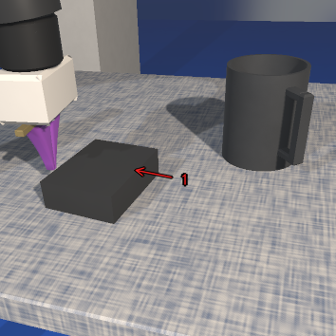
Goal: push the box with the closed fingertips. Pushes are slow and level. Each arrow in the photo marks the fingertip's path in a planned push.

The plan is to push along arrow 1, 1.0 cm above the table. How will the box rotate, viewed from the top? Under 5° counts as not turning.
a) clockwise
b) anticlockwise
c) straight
b

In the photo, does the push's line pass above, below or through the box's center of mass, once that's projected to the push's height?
Above it

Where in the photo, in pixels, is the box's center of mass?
[103, 177]
